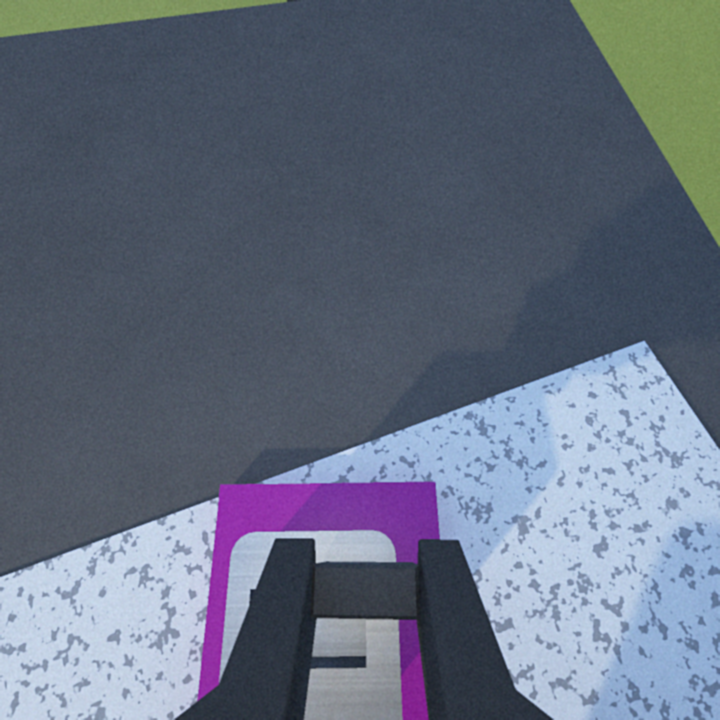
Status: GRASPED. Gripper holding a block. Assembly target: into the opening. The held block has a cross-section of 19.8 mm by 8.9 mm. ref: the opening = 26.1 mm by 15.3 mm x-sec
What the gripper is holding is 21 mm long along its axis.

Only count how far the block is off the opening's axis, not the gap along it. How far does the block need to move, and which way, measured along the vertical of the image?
8.7 mm toward the bottom

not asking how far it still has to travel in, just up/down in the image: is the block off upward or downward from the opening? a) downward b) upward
b

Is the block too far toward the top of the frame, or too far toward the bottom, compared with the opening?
Too far toward the top

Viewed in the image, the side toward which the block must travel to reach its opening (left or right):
Left

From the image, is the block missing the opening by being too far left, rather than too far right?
No

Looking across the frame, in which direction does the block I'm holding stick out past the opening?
To the right.

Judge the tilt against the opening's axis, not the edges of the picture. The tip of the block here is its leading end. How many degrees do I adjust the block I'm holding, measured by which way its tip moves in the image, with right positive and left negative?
-3°

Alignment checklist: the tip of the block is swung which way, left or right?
right
